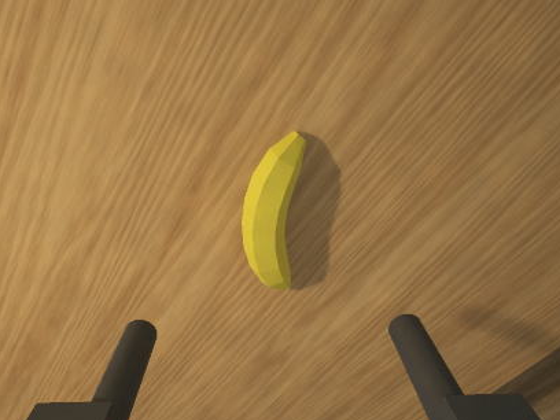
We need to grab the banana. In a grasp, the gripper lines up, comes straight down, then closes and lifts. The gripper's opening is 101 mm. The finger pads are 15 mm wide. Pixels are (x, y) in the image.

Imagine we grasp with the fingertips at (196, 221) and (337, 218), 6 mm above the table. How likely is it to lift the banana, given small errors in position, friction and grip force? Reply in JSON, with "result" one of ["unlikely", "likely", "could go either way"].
{"result": "likely"}
